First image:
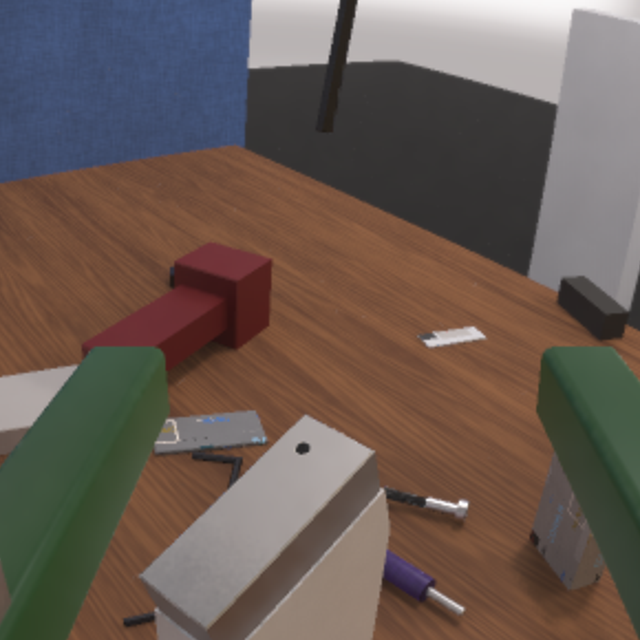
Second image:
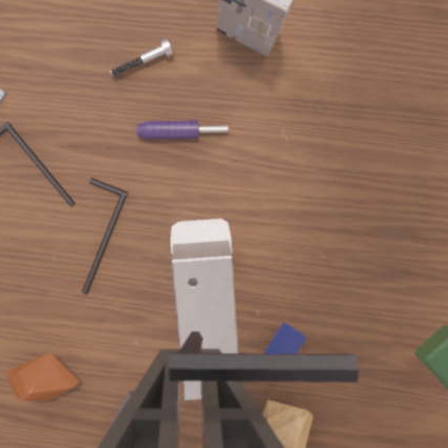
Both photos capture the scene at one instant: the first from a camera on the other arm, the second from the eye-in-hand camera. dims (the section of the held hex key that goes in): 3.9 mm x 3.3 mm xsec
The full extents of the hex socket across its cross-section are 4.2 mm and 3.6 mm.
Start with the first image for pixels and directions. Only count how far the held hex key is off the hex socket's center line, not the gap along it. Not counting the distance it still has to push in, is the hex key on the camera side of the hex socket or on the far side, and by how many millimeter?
On the far side, 14.8 mm.

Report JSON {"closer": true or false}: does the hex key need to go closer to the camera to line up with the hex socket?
{"closer": true}

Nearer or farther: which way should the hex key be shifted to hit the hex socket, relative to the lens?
Nearer

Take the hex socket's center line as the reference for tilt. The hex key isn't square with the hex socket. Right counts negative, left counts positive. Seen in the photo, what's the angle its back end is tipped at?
-20°

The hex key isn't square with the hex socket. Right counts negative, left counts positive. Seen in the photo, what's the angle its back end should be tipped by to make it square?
20°

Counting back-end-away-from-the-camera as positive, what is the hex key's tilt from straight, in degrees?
20 degrees

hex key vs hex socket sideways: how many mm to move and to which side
18.1 mm, left

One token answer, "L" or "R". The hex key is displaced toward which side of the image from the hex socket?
R
